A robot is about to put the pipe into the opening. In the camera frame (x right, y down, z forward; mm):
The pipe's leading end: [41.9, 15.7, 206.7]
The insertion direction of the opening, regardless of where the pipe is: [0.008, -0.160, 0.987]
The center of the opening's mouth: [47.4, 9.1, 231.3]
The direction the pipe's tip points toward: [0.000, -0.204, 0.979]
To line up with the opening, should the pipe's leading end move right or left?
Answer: right
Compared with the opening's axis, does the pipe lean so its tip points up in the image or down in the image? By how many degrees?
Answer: up, 3 degrees
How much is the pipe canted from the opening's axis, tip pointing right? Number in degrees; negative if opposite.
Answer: 0
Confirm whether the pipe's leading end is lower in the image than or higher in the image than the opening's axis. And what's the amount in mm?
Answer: lower, 2.6 mm
